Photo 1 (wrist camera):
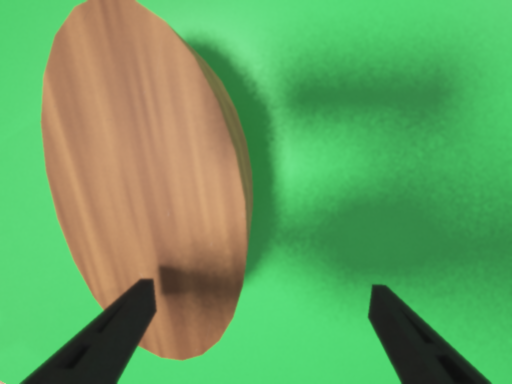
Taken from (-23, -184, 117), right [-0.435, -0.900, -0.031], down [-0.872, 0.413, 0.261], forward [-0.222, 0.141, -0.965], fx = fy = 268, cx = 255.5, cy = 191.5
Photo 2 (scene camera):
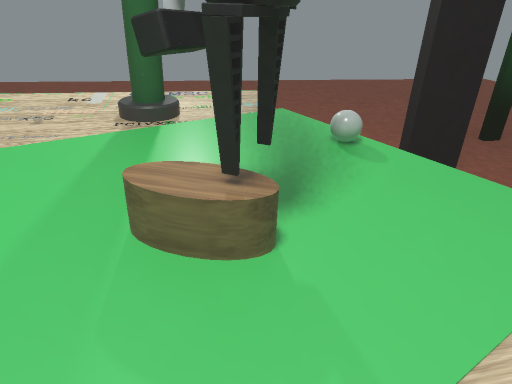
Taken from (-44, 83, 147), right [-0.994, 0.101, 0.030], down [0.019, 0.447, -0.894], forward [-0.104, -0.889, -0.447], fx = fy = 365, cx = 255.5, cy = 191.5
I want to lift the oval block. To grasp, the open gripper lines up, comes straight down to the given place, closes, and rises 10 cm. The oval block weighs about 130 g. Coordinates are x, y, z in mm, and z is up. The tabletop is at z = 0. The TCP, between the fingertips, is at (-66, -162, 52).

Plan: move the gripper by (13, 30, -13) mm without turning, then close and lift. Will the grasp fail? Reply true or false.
false

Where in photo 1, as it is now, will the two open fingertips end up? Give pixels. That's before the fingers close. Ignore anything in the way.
(73, 272) and (254, 277)

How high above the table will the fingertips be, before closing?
39 mm

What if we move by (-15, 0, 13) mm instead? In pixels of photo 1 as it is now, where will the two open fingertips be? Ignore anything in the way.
(164, 373) and (410, 382)

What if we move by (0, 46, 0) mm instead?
(31, 347) and (226, 354)

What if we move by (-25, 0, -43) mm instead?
(220, 279) and (352, 282)

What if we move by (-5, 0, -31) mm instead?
(192, 256) and (344, 260)

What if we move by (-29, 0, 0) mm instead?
(203, 368) and (402, 375)

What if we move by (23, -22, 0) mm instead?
(181, 191) and (423, 196)

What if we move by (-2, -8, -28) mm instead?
(203, 246) and (363, 250)
